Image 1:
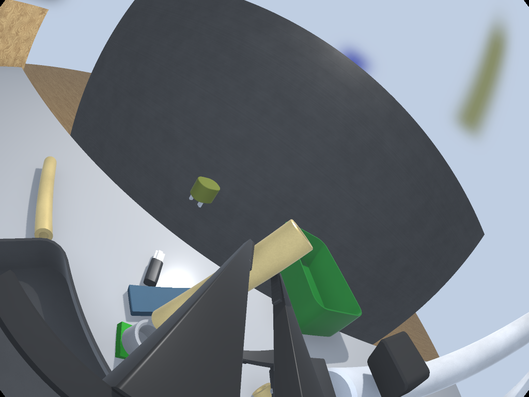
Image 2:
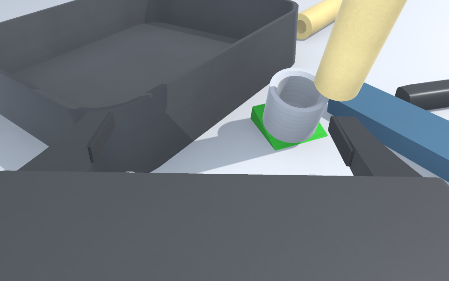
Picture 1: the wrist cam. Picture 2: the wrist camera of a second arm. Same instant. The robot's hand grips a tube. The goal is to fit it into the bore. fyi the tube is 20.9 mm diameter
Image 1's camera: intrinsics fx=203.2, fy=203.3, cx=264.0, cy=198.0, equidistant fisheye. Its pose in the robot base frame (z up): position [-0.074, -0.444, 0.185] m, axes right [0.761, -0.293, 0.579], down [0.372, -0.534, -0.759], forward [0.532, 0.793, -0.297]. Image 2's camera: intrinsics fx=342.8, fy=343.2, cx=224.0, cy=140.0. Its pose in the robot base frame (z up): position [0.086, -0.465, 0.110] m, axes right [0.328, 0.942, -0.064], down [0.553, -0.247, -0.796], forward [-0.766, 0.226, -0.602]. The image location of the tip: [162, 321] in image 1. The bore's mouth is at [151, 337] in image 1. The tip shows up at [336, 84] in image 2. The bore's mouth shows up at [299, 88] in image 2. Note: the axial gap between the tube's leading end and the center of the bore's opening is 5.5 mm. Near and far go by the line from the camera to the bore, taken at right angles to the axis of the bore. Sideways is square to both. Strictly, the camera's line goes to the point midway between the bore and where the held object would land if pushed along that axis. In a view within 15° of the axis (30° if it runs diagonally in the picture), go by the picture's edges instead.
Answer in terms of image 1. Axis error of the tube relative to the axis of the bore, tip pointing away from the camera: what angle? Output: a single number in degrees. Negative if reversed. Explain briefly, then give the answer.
If it were straight, the tube would be seen about 40° from end-on
It's seen about 40° from end-on
Its rear end leans 40 - 40 = 0°
Final answer: 0
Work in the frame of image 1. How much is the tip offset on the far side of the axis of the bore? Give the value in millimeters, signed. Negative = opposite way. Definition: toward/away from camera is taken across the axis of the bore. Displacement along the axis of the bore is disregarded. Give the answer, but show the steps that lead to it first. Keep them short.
Image 1: tip at [162, 321], bore at [151, 337]
Image 2: tip at [336, 84], bore at [299, 88]
Let g be the gap along the axis, d the offset away from image 1's camera, and s the offset downward in image 1
s ≈ -7.3 mm
In image 1 it looks 14.5 mm out along the axis: 0.58 g + 0.81 d + 0.03 s = 14.5
In image 2 it looks 6.5 mm out along the axis: 0.72 g - 0.17 d - 0.68 s = 6.5
Solving: g = 5.5 mm, d = 14.2 mm
Final answer: 14.2
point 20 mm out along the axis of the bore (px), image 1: [166, 330]
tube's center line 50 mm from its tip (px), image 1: [204, 297]
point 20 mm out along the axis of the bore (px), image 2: [310, 56]
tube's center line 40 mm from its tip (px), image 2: [370, 7]
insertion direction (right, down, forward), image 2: [-0.05, 0.57, 0.82]
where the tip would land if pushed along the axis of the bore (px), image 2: [332, 92]
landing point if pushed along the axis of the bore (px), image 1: [158, 323]
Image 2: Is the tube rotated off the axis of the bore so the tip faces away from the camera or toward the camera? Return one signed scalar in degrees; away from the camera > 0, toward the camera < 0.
0
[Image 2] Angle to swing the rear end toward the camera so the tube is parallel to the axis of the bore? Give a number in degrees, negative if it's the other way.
0
